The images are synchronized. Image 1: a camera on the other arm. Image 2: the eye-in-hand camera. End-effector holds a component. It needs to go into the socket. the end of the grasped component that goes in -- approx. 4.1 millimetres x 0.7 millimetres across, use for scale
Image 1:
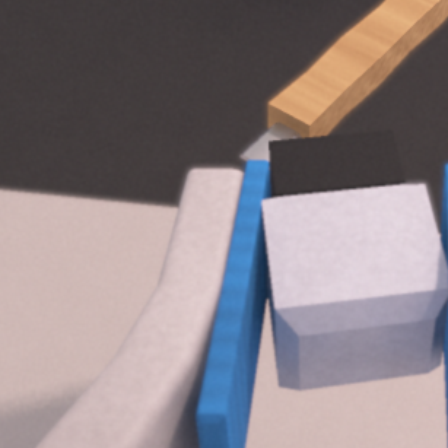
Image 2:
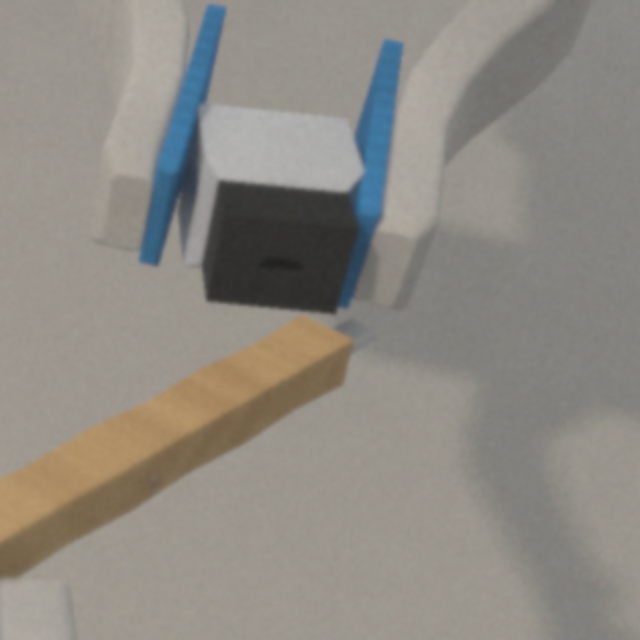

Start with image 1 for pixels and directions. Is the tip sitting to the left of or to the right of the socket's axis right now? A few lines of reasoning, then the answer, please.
Tip at [253, 162], socket at [330, 166]
Gap along the axis ≈ 4.7 mm
Pushed straight in, it lands at [256, 194]
Its miss has a component of 77.2 px to the left
Scale that way ≈ 9.35 px/mm
Offset = 77.2 / 9.35 = 8.3 mm
So: left
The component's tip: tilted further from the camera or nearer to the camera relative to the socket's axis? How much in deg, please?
5° nearer
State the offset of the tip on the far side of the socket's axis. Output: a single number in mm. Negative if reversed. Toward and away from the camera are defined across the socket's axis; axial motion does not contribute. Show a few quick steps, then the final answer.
Image 1: tip at [253, 162], socket at [330, 166]
Image 2: tip at [362, 327], socket at [281, 265]
Let g be the gap along the axis, d the offset away from image 1's camera, and s the offset to the right in image 1
s ≈ -8.3 mm
In image 1 it looks 2.1 mm out along the axis: 0.74 g - 0.68 d - 0.03 s = 2.1
In image 2 it looks 7.5 mm out along the axis: 0.5 g + 0.77 d - 0.39 s = 7.5
Solving: g = 4.8 mm, d = 2.5 mm
So: 2.5
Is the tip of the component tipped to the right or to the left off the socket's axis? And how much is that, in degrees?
43° left
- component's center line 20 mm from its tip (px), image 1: [354, 67]
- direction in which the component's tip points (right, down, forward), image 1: [-0.52, 0.57, -0.64]
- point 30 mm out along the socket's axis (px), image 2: [319, 448]
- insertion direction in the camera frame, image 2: [0.06, -0.61, 0.79]
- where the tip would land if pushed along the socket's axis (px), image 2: [355, 302]
